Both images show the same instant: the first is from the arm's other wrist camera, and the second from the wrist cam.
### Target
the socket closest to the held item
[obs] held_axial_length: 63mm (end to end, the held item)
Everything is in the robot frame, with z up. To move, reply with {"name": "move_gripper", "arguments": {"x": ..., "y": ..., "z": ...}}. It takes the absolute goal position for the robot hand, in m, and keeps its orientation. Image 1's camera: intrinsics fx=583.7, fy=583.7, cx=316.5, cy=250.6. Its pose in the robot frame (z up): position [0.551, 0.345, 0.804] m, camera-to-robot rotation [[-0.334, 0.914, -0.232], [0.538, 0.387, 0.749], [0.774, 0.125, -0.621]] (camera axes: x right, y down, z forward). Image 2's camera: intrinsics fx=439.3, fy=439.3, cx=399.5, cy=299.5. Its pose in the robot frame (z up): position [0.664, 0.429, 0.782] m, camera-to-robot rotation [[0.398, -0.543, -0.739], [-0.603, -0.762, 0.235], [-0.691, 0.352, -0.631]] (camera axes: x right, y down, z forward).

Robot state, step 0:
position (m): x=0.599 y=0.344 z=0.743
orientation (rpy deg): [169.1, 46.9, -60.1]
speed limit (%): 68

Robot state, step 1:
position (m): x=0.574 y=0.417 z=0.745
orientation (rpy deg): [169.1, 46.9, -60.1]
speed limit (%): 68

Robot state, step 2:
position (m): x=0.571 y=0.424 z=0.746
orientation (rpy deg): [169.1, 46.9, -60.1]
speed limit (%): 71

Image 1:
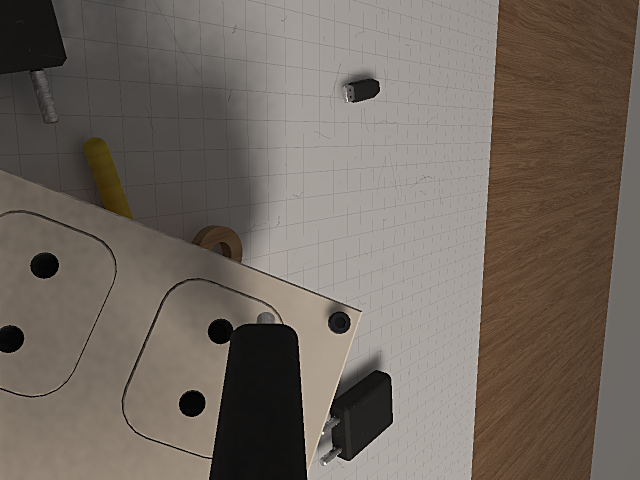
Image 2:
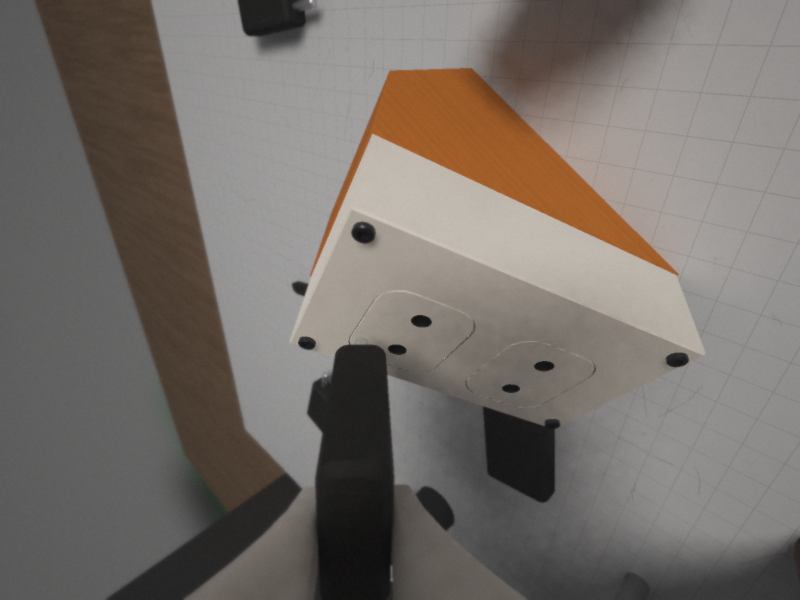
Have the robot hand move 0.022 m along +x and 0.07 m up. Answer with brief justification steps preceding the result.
Now at x=0.571 y=0.424 z=0.746
Move by x=0.022 y=0.000 z=0.070
x: 0.571 + 0.022 = 0.593
y: 0.424 + 0.000 = 0.424
z: 0.746 + 0.070 = 0.816
Answer: {"name": "move_gripper", "arguments": {"x": 0.593, "y": 0.424, "z": 0.816}}
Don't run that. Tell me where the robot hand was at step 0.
x=0.599 y=0.344 z=0.743
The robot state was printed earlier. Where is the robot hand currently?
x=0.571 y=0.424 z=0.746
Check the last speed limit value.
71%
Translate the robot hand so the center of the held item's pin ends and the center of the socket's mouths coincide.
{"name": "move_gripper", "arguments": {"x": 0.578, "y": 0.424, "z": 0.729}}
